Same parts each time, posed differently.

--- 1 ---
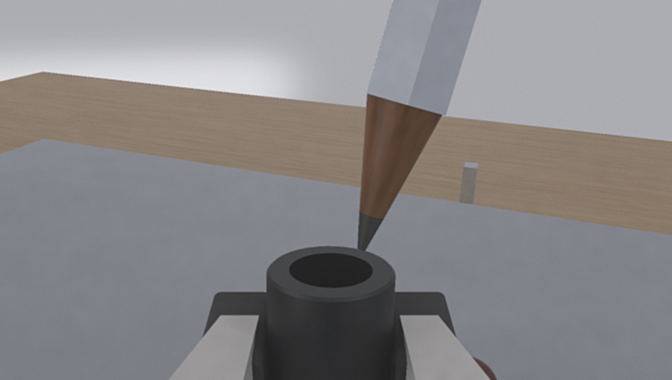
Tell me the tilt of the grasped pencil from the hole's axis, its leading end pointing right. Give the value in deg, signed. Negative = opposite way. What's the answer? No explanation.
-14.5
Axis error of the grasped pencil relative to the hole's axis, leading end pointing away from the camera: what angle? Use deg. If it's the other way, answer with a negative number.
-7.2
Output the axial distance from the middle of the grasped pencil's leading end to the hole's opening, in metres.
0.0062

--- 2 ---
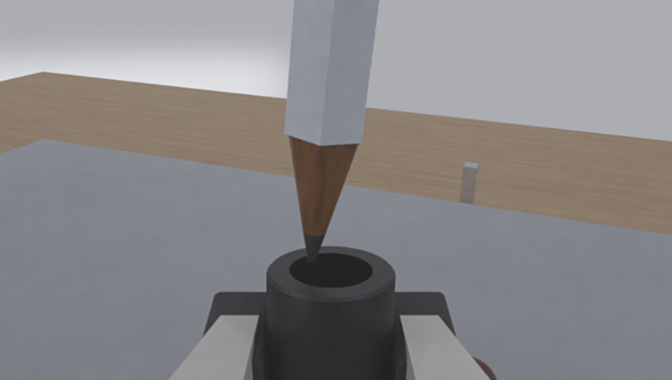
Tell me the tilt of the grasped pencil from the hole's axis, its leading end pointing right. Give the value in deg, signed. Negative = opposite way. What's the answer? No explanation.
-4.9
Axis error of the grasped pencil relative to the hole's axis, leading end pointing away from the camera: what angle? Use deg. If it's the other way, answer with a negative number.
+6.3
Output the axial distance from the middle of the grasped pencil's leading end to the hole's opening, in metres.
0.0017
